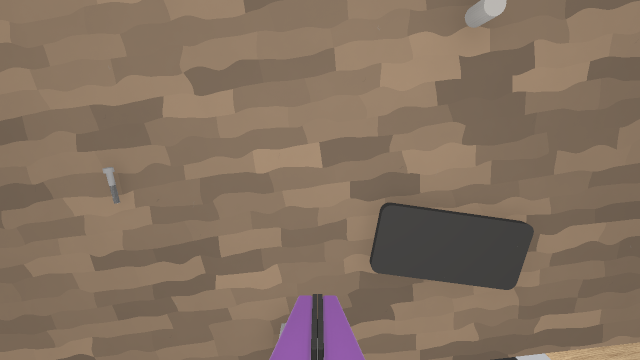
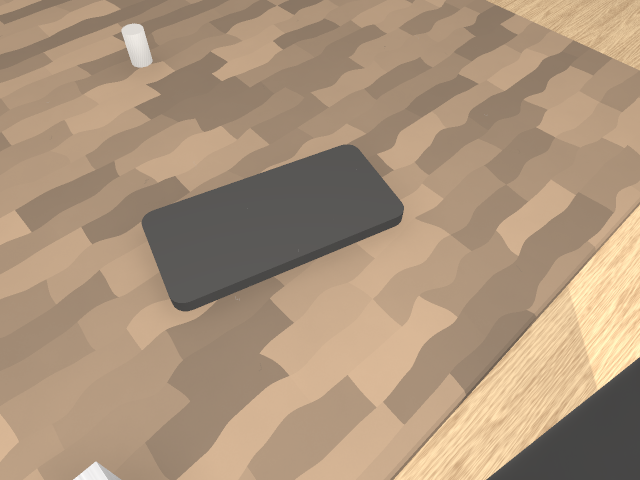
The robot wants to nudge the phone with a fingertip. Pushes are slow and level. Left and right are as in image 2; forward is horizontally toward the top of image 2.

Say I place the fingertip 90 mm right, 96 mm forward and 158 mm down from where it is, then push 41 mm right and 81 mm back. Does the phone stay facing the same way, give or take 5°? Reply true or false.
false
